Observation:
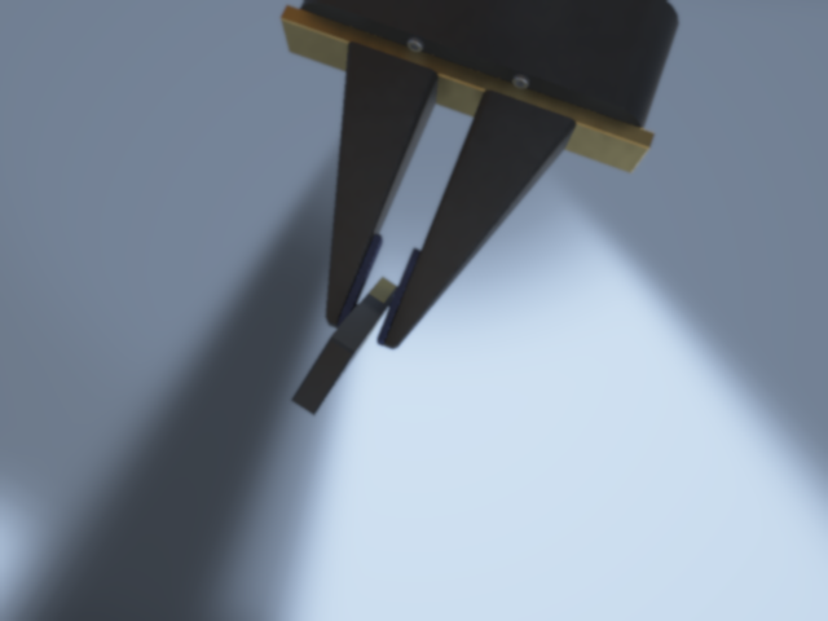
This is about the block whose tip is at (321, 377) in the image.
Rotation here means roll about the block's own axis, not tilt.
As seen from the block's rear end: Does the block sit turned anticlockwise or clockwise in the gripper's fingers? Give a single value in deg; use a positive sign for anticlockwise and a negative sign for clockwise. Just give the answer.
14
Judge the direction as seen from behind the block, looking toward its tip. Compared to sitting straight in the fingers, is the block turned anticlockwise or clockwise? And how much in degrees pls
14° anticlockwise
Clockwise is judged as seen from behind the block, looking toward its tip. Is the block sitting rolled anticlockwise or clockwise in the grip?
anticlockwise
